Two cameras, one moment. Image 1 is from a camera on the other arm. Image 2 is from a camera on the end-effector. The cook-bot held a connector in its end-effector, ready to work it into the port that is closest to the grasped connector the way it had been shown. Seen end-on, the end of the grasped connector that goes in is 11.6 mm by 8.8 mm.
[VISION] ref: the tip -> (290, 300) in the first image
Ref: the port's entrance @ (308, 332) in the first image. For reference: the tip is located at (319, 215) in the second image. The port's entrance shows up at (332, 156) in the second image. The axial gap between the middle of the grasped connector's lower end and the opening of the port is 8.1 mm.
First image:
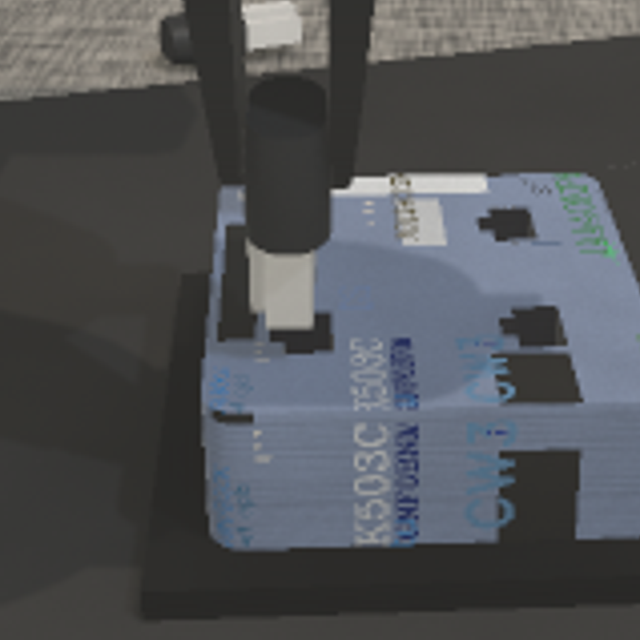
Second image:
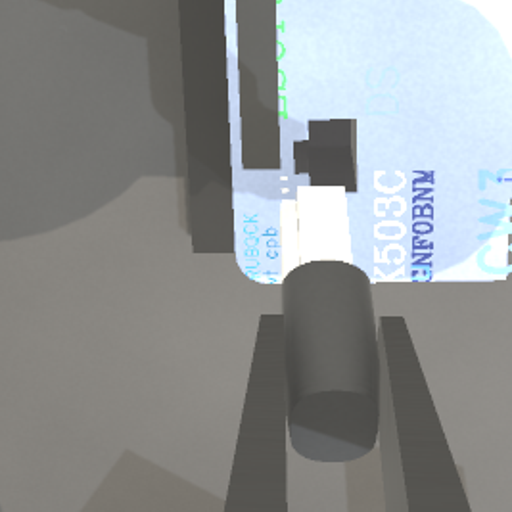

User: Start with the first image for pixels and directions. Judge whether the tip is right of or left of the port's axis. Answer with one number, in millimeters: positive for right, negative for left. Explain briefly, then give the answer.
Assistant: Tip at (290, 300), port at (308, 332)
Gap along the axis ≈ 8.1 mm
Pushed straight in, it lands at (292, 349)
Its miss has a component of 17.0 px left
Scale that way ≈ 6.89 px/mm
Offset = 17.0 / 6.89 = 2.5 mm
Final answer: -2.5
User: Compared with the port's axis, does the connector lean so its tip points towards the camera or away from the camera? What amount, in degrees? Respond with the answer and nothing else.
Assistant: 15° away
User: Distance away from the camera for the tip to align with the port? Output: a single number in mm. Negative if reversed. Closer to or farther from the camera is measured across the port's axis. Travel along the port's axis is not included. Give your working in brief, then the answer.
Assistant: The first image: tip at (290, 300), port at (308, 332)
The second image: tip at (319, 215), port at (332, 156)
Let g be the gap along the axis, d the offset away from the first image's camera, and s the offset to the right in the first image
s ≈ -2.5 mm
In the first image it looks 4.6 mm out along the axis: 0.87 g + 0.49 d = 4.6
In the second image it looks 7.9 mm out along the axis: 0.47 g - 0.88 d + 0.06 s = 7.9
Solving: g = 8.0 mm, d = -4.9 mm
Final answer: 4.9
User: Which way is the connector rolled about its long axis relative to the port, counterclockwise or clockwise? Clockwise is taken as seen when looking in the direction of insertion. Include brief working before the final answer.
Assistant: Across its tip, its midline runs from (259, 300) to (321, 301)
Matched to the port, that would run from (259, 301) to (321, 300)
So it's rolled about 2° clockwise
Final answer: Clockwise
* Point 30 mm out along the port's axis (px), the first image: (303, 144)
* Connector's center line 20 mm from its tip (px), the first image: (288, 192)
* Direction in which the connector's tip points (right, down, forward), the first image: [-0.03, 0.74, 0.67]
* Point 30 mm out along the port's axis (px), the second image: (344, 272)
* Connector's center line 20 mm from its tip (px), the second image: (327, 329)
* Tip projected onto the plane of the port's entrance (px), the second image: (317, 186)
